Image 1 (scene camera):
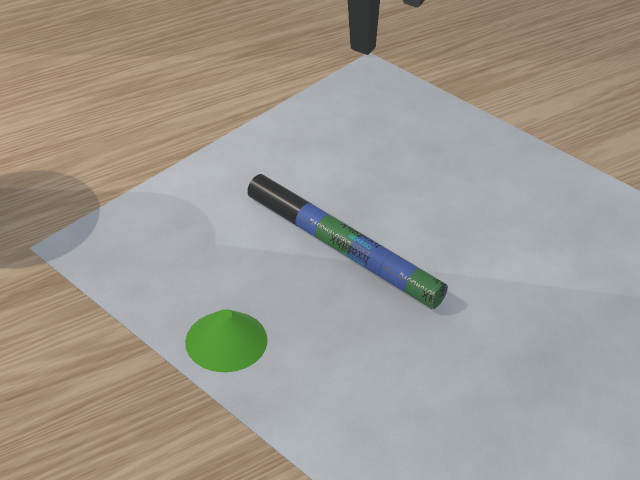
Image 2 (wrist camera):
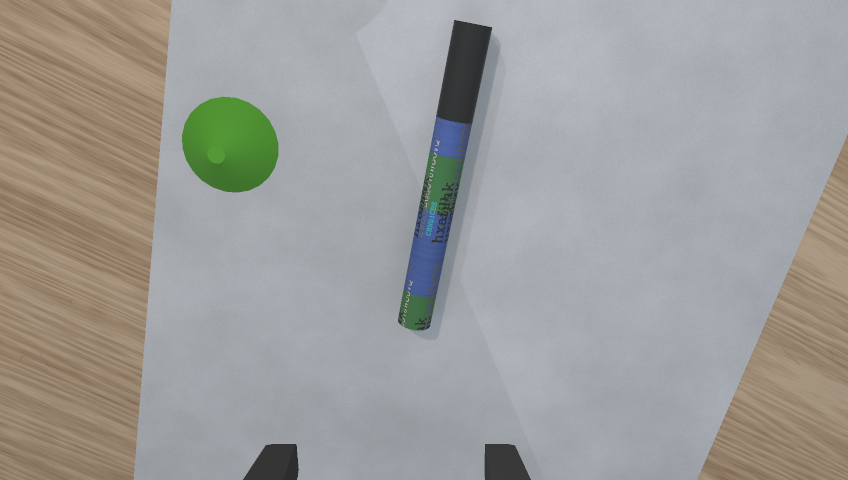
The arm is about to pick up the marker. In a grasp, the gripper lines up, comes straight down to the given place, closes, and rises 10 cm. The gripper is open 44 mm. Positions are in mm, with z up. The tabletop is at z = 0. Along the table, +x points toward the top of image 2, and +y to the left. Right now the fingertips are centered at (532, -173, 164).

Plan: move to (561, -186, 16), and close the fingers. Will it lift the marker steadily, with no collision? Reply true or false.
false
